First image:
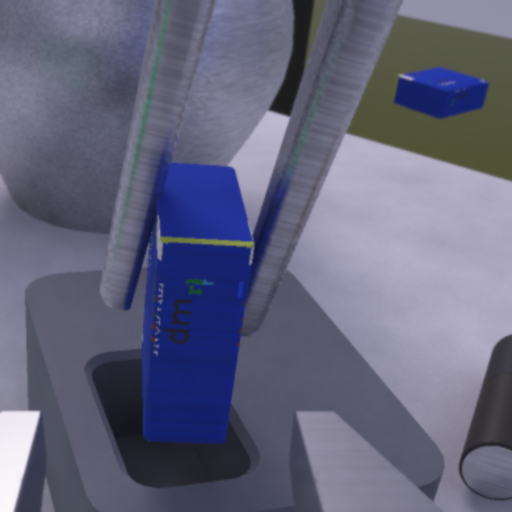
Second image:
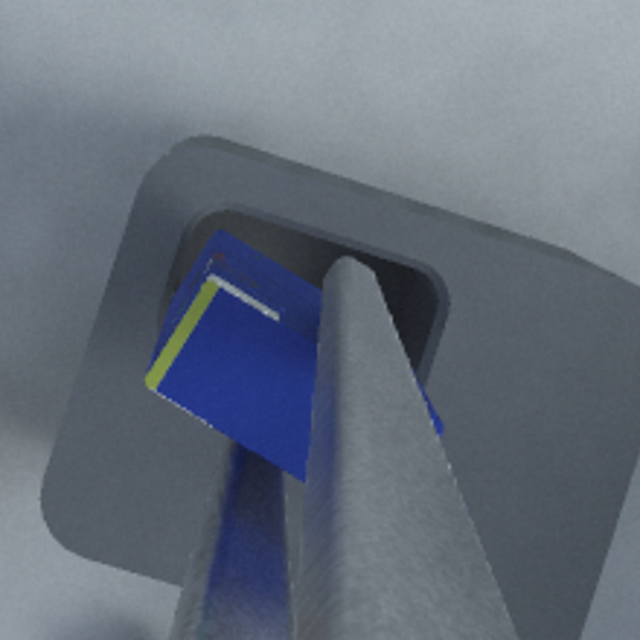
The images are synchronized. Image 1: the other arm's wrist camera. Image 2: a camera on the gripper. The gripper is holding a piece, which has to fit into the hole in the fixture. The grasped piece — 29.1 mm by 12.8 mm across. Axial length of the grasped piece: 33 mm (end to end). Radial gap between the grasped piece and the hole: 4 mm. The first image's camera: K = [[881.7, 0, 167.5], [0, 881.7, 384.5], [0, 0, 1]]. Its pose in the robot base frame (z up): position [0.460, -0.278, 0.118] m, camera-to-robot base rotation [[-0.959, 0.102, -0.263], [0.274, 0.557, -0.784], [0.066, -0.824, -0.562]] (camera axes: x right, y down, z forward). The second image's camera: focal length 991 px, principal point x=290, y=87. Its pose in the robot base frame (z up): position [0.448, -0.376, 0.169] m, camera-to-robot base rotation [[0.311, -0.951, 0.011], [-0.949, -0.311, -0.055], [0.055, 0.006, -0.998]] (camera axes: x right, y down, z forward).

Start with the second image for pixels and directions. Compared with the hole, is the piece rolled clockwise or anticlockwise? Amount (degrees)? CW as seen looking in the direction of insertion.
14° clockwise
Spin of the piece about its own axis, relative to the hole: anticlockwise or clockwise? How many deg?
14° clockwise
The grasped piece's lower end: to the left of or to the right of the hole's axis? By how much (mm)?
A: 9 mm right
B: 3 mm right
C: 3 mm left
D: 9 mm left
C
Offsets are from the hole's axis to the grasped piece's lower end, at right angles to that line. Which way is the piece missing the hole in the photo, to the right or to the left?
It's missing it to the left.
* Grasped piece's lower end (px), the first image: x=180, y=388
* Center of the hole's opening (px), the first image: x=167, y=409
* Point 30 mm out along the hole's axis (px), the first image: x=179, y=251
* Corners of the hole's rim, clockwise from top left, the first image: x=86, y=357, x=192, y=347, x=260, y=468, x=135, y=486
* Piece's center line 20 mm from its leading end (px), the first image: x=191, y=282
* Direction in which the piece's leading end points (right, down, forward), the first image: [-0.08, 0.82, 0.57]
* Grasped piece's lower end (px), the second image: x=283, y=322
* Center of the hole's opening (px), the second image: x=304, y=311
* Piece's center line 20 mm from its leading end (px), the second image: x=289, y=365
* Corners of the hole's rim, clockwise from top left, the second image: x=202, y=201, x=449, y=280, x=404, y=418, x=157, y=342
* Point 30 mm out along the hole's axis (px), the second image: x=323, y=373
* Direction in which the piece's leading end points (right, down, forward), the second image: [-0.04, -0.01, 1.00]
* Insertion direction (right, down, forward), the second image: [-0.06, -0.01, 1.00]
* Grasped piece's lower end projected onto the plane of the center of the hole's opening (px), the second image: x=281, y=311
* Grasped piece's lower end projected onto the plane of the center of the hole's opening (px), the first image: x=177, y=418
